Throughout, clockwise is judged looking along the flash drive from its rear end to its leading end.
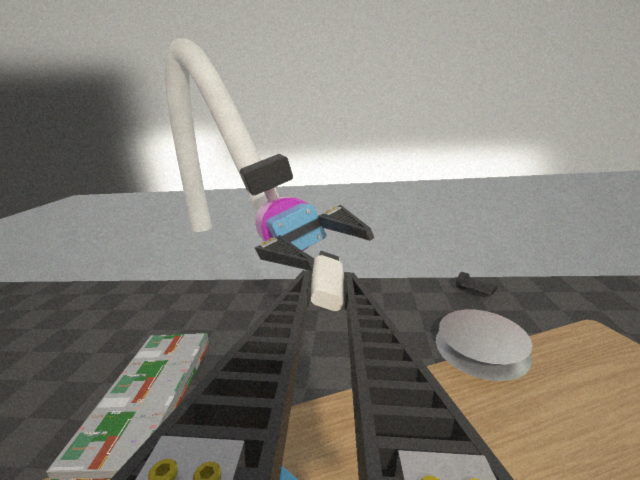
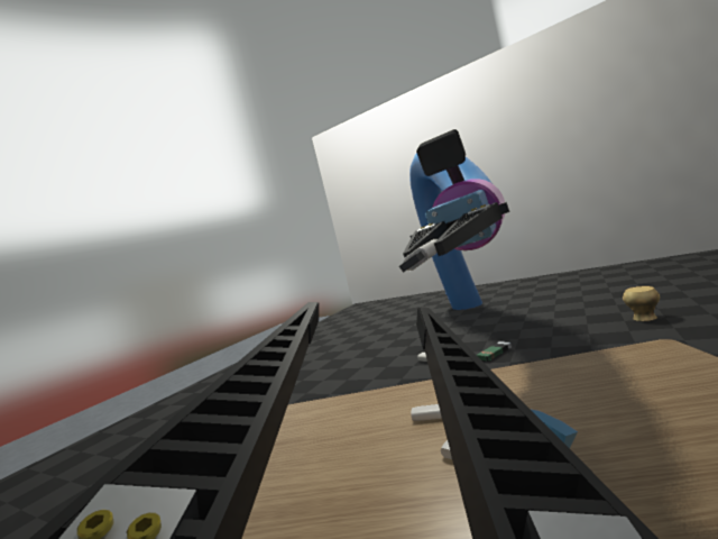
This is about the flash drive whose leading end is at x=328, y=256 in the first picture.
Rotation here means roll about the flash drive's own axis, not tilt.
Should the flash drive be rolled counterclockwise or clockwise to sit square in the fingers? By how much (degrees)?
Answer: counterclockwise, 18°
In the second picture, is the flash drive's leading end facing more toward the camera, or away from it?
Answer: toward
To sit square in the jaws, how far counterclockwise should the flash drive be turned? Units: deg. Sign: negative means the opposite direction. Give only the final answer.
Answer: +18
